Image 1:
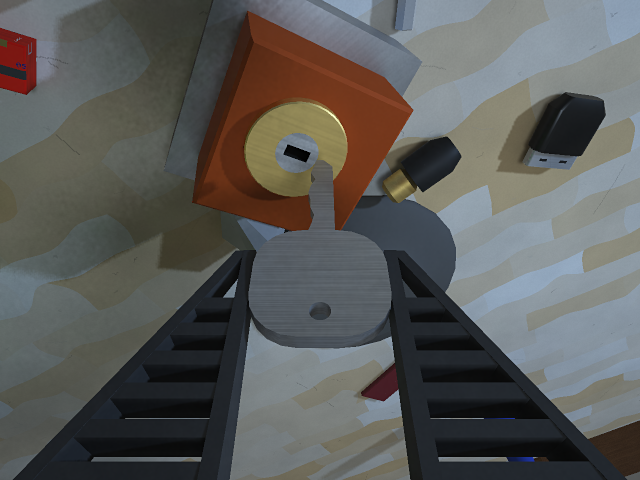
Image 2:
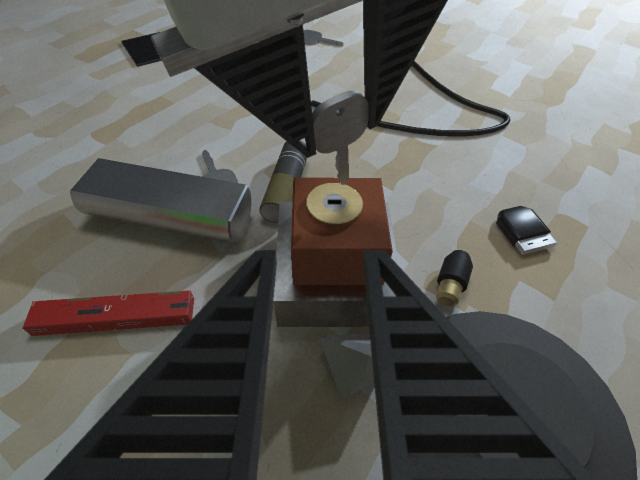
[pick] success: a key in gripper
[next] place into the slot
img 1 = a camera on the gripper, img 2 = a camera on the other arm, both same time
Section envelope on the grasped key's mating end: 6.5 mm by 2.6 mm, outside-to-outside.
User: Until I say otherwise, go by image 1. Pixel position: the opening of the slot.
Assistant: (297, 153)
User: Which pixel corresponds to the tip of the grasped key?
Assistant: (319, 164)
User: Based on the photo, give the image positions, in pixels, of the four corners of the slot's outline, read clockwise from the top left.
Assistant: (287, 144), (310, 152), (306, 162), (282, 154)
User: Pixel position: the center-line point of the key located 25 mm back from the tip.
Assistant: (319, 227)
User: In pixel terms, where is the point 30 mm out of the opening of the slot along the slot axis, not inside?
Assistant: (312, 212)
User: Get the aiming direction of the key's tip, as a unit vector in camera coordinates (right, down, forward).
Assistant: [0.00, -0.70, 0.72]
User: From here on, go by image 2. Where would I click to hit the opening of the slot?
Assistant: (334, 202)
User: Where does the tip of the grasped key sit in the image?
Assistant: (342, 182)
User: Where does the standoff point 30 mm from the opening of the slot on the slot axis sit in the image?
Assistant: (337, 157)
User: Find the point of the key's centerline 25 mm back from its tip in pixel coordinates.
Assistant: (340, 149)
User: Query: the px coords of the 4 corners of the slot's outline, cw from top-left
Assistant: (327, 199), (341, 199), (341, 204), (327, 204)
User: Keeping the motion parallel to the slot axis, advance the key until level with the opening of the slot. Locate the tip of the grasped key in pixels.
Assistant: (341, 197)
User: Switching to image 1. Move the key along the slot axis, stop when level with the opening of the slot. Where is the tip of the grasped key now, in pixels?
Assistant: (314, 147)
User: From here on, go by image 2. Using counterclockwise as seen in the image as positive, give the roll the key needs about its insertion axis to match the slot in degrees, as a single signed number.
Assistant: -26
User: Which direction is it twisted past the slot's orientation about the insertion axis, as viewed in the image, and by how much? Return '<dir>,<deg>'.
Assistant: counterclockwise,26
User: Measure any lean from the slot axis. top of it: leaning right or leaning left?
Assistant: left
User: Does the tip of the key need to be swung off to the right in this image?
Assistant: No.
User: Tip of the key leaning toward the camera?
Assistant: No
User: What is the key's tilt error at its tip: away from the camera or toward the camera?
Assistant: The tip is off by 9° away from the camera.
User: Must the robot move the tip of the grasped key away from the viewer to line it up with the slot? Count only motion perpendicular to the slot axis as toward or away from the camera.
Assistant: No
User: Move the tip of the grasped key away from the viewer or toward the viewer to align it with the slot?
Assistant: Toward
